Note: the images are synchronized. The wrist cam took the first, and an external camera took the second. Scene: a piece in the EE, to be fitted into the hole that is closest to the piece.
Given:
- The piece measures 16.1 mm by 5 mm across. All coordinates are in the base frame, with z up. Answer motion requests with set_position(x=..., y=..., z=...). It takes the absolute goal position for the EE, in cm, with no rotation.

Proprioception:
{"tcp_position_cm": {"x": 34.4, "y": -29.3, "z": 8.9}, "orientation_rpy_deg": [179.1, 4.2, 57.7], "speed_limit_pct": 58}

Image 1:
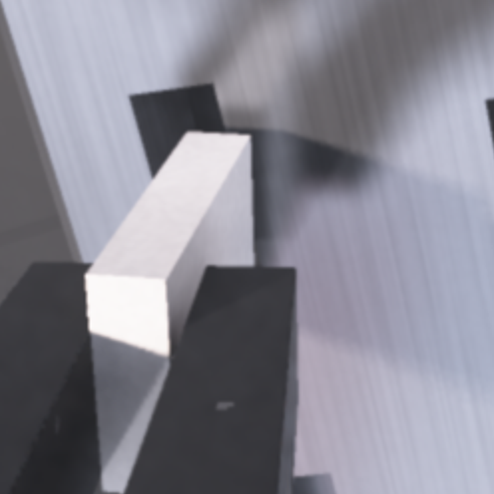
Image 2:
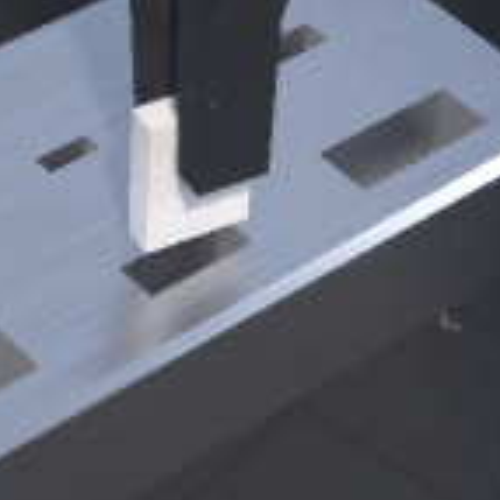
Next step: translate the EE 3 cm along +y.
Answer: set_position(x=34.4, y=-26.3, z=8.9)
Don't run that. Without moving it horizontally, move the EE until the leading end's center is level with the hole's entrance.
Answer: set_position(x=34.4, y=-29.3, z=8.6)
